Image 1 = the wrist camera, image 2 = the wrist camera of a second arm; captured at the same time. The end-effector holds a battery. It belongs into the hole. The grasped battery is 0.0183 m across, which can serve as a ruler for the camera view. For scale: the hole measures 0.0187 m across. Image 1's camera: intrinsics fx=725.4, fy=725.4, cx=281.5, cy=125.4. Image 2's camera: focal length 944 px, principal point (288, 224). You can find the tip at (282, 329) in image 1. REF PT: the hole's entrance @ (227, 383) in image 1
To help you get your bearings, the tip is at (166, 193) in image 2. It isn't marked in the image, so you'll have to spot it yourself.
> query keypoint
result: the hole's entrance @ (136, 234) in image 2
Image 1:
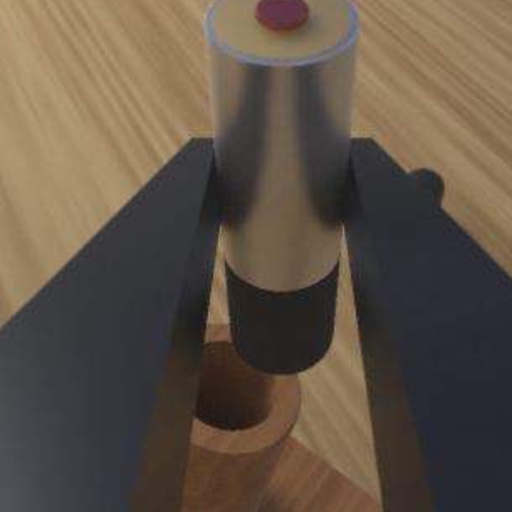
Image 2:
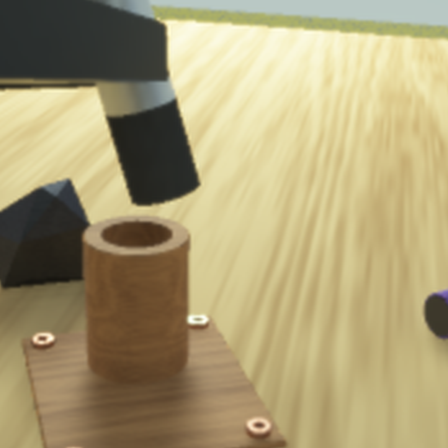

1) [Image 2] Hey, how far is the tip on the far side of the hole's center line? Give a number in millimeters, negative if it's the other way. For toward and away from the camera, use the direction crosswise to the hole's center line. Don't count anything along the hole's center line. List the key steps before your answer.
Image 2: tip at (166, 193), hole at (136, 234)
Image 1: tip at (282, 329), hole at (227, 383)
Let g be the gap along the axis, d the offset away from image 2's camera, and s the offset to the right in image 2
s ≈ 7.6 mm
In image 2 it looks 10.3 mm out along the axis: 0.92 g + 0.39 d - 0.01 s = 10.3
In image 1 it looks 5.9 mm across the axis (right is positive): -0.85 d + 0.53 s = 5.9
Solving: g = 12.2 mm, d = -2.2 mm
So: -2.2
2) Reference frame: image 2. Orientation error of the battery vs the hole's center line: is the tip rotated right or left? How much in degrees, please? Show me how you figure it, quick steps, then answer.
Tip at (166, 193)
30 mm back along its center line: (133, 81)
If it were straight, that would be at (166, 79)
The difference has a component of 33.1 px left
At about 4.13 px/mm, that's 33.1 / 4.13 = 8.0 mm
Its top leans asin(8.0 / 30) = 15° that way, so its tip points right
So: 15° right
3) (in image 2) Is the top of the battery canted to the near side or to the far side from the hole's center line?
Far side
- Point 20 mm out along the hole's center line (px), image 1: (253, 309)
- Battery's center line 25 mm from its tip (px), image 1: (282, 237)
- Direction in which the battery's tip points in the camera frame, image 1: [0.00, 0.75, 0.66]
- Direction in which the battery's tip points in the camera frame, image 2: [0.23, 0.92, 0.32]
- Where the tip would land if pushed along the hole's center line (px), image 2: (166, 237)
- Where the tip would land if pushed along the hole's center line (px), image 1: (265, 371)
